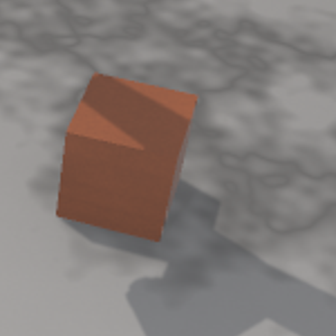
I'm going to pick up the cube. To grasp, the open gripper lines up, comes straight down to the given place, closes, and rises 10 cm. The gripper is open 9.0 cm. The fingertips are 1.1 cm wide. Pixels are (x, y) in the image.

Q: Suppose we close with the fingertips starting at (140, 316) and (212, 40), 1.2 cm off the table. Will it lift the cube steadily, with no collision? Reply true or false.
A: true
